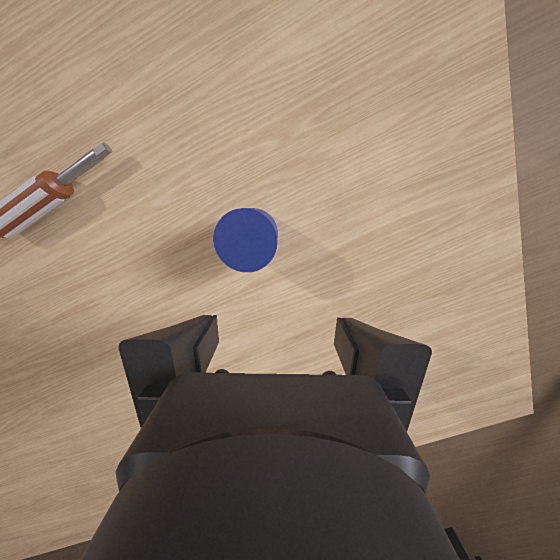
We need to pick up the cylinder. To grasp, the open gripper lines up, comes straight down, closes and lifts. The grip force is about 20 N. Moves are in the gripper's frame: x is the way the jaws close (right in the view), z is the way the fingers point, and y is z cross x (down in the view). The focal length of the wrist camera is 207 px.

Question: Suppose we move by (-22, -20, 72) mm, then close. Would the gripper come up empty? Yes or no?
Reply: No
